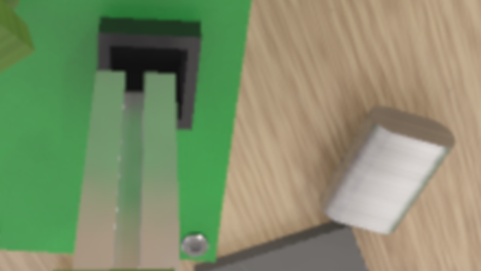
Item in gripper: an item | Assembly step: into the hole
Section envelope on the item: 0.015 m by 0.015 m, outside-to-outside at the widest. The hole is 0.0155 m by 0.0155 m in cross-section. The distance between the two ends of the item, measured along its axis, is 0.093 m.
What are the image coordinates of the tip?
(133, 108)
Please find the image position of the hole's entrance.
(146, 83)
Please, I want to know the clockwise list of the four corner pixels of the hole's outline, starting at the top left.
(109, 45), (188, 49), (181, 119), (106, 116)
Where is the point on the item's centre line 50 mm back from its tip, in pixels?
(126, 264)
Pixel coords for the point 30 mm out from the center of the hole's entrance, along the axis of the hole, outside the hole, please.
(144, 161)
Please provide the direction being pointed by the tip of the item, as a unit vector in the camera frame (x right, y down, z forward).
[0.06, -0.65, 0.76]
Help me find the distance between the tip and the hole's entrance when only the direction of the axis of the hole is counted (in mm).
8 mm
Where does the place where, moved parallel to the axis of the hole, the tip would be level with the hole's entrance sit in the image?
(134, 89)
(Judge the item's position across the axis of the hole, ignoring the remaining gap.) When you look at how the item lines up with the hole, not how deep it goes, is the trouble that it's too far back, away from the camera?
Yes
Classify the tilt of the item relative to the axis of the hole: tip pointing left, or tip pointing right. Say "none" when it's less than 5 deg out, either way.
none
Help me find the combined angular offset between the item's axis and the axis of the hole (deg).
0 deg
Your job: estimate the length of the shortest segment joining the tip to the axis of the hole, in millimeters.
3 mm
